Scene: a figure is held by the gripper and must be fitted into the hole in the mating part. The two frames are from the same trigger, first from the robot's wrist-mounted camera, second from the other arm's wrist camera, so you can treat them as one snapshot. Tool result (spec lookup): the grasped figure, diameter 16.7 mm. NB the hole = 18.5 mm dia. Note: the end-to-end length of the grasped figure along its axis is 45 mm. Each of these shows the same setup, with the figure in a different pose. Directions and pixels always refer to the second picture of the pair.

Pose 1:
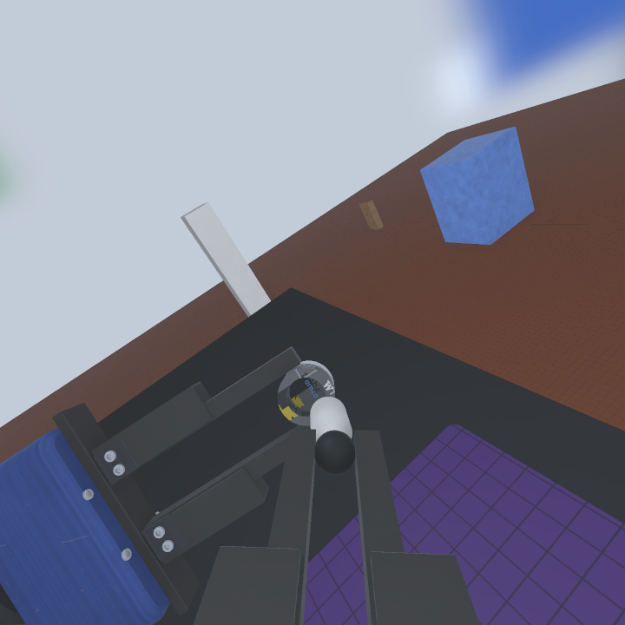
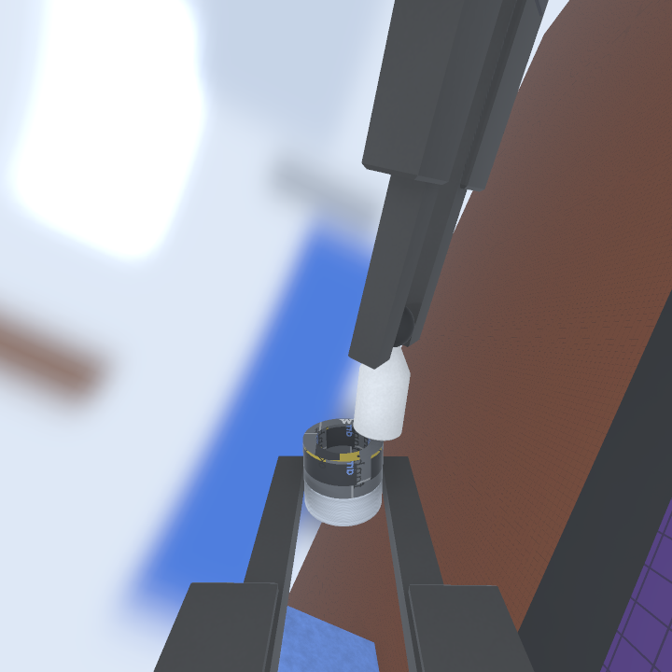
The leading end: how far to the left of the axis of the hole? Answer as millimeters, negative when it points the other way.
-11.5
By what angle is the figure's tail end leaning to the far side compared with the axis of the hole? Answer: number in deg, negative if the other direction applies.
1
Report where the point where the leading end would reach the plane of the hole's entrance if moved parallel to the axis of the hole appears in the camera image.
x=377, y=431
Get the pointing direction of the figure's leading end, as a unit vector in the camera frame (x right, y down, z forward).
[-0.09, 0.96, 0.26]
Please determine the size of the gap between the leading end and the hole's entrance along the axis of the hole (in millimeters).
0.9 mm

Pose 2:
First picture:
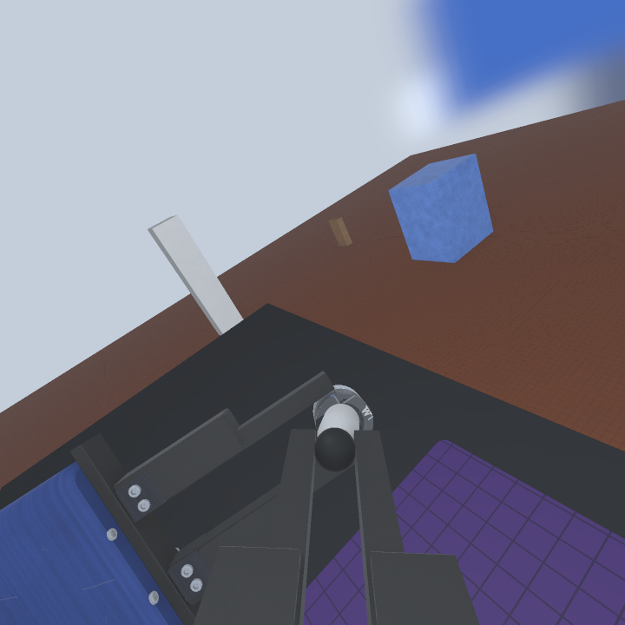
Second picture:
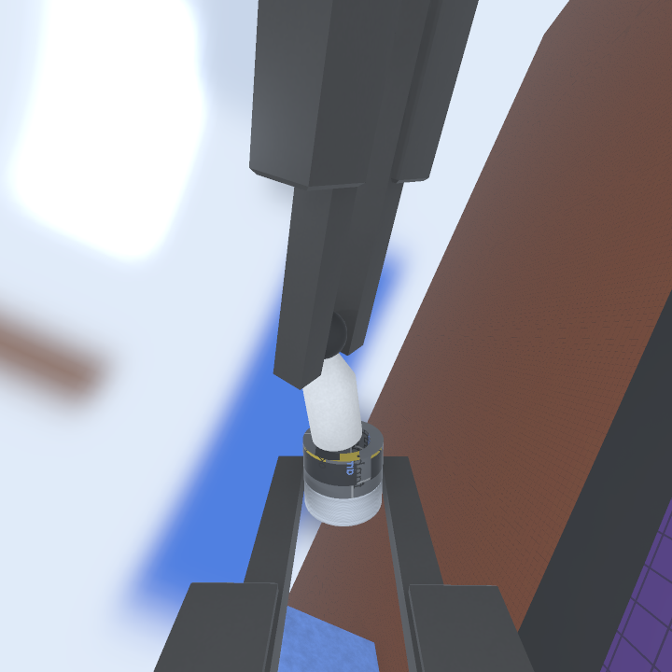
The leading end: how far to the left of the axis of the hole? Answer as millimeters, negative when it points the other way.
1.9
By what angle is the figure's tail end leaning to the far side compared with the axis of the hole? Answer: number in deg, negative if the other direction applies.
-9
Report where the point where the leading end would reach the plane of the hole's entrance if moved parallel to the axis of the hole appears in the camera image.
x=337, y=439
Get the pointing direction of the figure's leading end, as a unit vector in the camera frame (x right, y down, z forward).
[0.12, 0.90, 0.42]
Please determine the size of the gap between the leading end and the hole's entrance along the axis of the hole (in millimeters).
1.7 mm

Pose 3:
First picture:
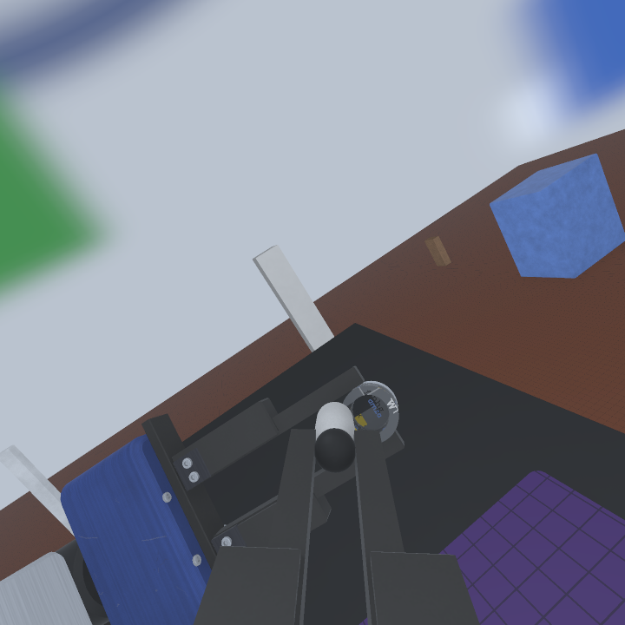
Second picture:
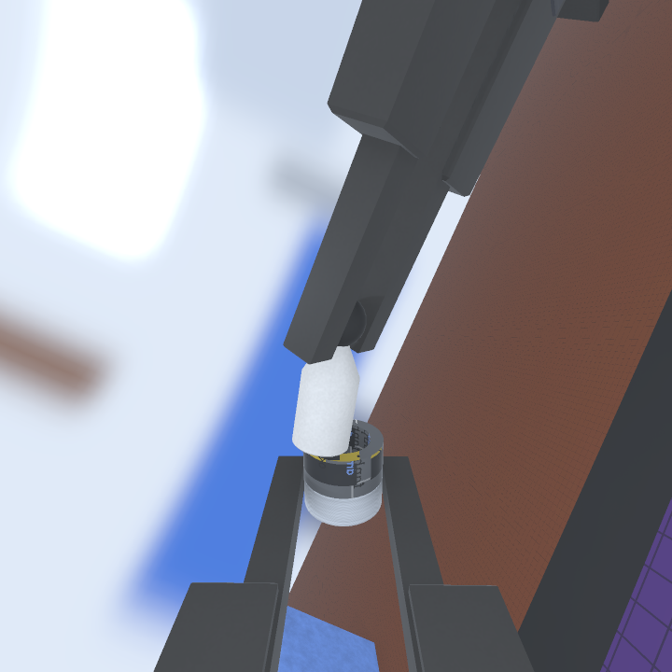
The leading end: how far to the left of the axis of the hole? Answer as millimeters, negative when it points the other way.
7.2
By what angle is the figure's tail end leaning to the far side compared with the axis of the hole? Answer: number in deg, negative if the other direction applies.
5
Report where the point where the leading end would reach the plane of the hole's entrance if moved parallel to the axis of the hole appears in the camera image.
x=320, y=462
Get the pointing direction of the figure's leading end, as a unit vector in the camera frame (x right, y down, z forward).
[-0.15, 0.97, 0.19]
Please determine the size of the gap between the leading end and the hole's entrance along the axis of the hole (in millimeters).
6.5 mm
